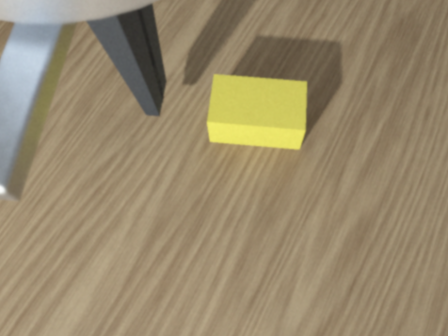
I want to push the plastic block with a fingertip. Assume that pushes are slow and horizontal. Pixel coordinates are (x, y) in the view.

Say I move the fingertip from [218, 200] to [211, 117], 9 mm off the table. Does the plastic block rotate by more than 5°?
Yes
